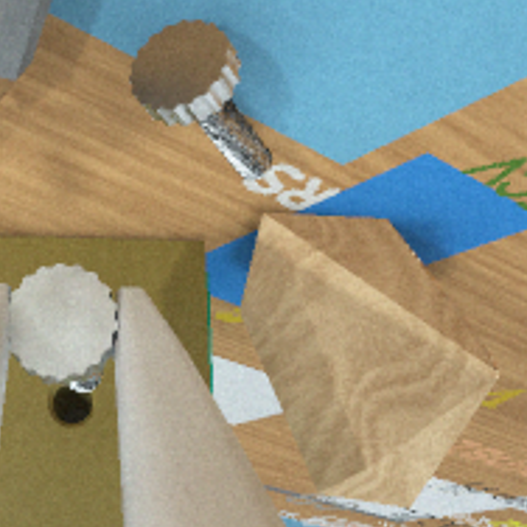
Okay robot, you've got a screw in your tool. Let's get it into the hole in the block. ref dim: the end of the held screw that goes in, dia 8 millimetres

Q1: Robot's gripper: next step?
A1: Tilt the screw's back end 3° right and 4° away from the camera, pivoting on its tip. Move the screw 4 mm left and 4 mm away from the camera. Then push it straight in.
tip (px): (83, 372)
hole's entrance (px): (72, 401)
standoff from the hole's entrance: 28 mm
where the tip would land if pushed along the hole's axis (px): (91, 412)
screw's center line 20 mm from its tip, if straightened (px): (77, 337)
